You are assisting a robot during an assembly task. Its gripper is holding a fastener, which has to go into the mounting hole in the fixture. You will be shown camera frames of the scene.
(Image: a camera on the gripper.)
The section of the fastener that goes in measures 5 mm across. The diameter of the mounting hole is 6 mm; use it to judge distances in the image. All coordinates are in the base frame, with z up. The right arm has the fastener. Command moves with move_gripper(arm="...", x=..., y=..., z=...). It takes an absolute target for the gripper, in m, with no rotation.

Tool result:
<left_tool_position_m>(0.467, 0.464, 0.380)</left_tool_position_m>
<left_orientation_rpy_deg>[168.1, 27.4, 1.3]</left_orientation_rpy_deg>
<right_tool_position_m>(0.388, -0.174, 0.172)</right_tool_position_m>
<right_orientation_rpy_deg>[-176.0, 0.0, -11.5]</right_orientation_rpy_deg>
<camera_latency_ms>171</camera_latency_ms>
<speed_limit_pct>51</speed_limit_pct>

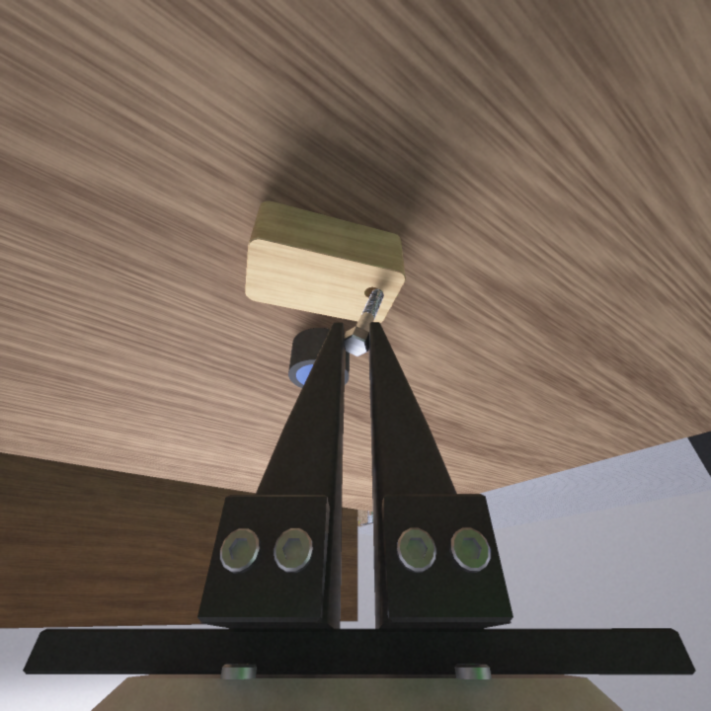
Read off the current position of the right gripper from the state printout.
(0.388, -0.174, 0.172)
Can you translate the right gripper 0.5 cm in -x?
move_gripper(arm="right", x=0.383, y=-0.174, z=0.172)
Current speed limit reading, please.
51%
